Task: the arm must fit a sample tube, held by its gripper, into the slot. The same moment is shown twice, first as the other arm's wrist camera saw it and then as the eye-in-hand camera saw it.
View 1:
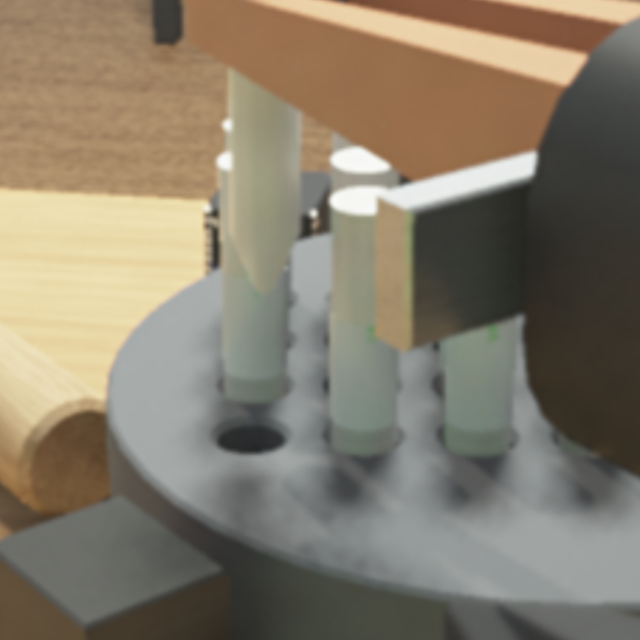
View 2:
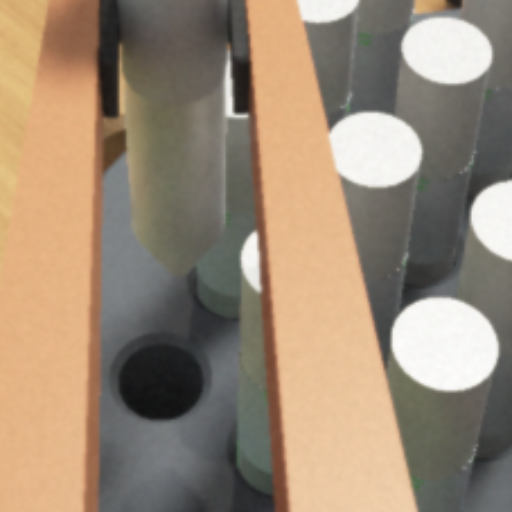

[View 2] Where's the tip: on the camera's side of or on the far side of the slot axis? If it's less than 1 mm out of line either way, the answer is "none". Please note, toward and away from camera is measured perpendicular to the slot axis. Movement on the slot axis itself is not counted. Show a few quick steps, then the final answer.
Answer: View 2: tip at (179, 267), slot at (160, 377)
View 1: tip at (265, 289), slot at (251, 435)
Let g be the gap along the axis, d the offset away from view 2's camera, and s the offset to the right in view 2
s ≈ 3.0 mm
In view 2 it looks 13.4 mm out along the axis: 0.51 g + 0.86 d - 0.01 s = 13.4
In view 1 it looks 24.6 mm out along the axis: 0.88 g + 0.39 d + 0.26 s = 24.6
Solving: g = 27.3 mm, d = -0.6 mm
Answer: none
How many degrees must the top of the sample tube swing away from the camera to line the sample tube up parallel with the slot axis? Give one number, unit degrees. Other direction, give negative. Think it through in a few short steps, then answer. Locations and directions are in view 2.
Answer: If it were straight, the sample tube would be seen about 34° from end-on
It's seen about 33° from end-on
Its top leans 34 - 33 = 1° towards the camera, so its tip points away from the camera
Answer: 1
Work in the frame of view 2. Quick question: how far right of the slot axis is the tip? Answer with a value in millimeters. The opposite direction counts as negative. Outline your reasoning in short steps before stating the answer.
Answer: Tip at (179, 267), slot at (160, 377)
Gap along the axis ≈ 27.3 mm
Pushed straight in, it lands at (182, 379)
Its miss has a component of 21.6 px right
Scale that way ≈ 7.14 px/mm
Offset = 21.6 / 7.14 = 3.0 mm
Answer: 3.0
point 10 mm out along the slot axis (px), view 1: (250, 384)
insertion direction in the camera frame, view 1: [0.04, 0.88, 0.47]
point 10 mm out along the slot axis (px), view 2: (159, 338)
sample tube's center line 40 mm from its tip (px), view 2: (174, 62)
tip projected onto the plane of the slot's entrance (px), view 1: (267, 431)
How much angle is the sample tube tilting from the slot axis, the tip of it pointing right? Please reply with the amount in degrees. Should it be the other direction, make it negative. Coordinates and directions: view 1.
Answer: -1
